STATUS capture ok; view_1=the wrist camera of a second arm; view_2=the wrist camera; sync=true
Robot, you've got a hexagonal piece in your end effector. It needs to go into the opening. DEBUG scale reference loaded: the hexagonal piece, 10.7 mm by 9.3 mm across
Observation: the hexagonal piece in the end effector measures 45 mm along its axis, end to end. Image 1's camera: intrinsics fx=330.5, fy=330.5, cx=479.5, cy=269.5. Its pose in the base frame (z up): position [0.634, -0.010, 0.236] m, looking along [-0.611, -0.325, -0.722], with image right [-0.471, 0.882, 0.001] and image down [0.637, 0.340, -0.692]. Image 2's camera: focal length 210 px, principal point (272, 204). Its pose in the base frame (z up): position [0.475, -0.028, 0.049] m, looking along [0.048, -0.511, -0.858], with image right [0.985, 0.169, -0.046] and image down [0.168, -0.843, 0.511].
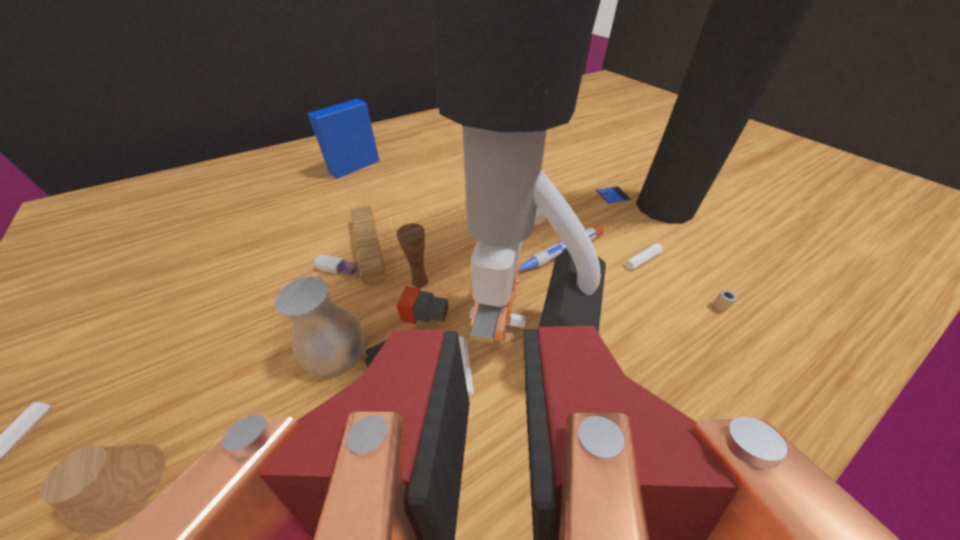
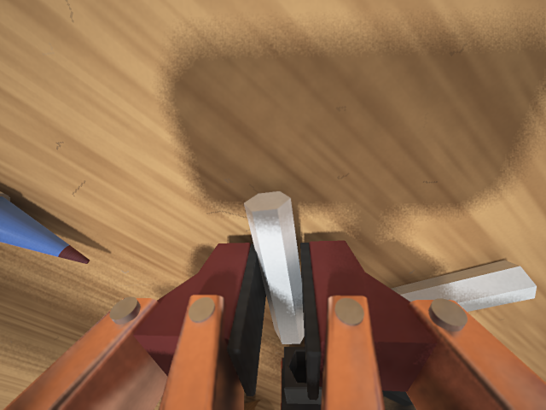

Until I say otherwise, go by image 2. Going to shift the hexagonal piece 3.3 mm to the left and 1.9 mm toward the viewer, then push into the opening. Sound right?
No. That move goes the wrong way. Tilt the hexagonal piece's tail end 3° to the right and 4° toward the viewer, pivoting on its tip. Move the hexagonal piece 3.3 mm to the right and 1.9 mm toward the viewer. Then push it straight in.
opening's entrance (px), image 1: (446, 310)
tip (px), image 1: (471, 312)
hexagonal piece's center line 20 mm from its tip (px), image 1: (494, 316)
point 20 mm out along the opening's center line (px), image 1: (469, 314)
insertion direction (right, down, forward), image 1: [-0.98, -0.15, 0.15]
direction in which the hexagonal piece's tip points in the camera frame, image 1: [-0.98, -0.17, 0.05]
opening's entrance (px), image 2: (304, 365)
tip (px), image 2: (291, 328)
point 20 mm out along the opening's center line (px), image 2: (302, 335)
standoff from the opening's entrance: 20.6 mm
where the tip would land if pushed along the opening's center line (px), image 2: (294, 360)
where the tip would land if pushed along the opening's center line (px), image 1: (447, 308)
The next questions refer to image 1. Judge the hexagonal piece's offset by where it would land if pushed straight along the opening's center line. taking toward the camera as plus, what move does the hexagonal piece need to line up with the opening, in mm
+3.4 mm
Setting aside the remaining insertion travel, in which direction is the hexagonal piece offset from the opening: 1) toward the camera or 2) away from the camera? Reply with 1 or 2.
2
